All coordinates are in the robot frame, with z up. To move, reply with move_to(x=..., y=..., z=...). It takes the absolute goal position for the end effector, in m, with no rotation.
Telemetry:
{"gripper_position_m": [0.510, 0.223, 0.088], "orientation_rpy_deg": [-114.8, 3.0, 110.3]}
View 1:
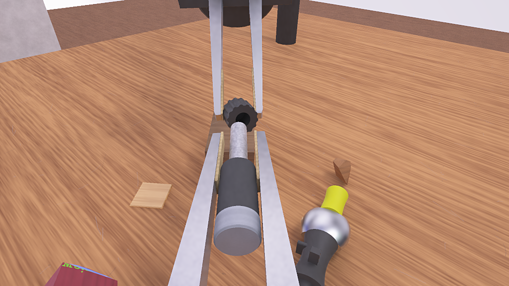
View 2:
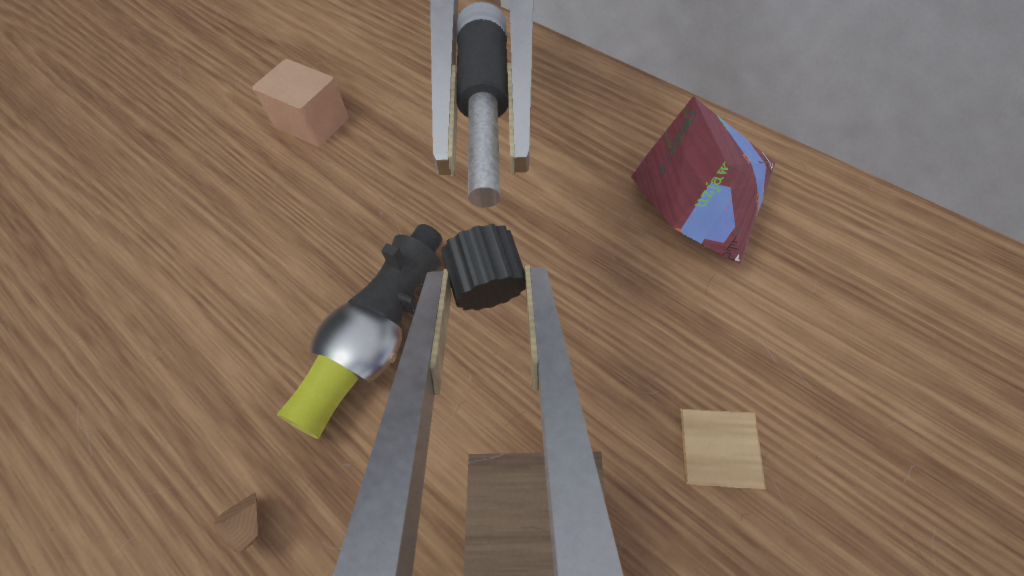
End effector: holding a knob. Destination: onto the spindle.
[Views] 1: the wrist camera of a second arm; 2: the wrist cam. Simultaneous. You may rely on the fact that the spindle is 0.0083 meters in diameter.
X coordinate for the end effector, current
0.510

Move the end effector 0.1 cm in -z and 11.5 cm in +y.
move_to(x=0.510, y=0.338, z=0.087)

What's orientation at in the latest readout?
[-114.8, 3.0, 110.3]
